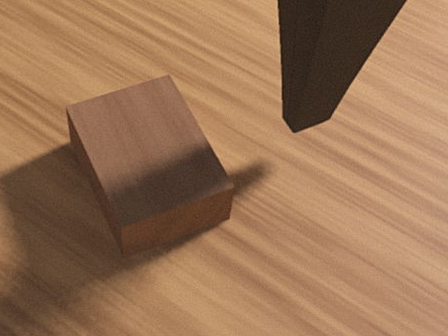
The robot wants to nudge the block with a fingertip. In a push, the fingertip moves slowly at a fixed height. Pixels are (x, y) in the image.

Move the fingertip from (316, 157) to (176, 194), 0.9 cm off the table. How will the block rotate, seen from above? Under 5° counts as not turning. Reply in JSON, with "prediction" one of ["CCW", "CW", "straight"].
{"prediction": "CW"}
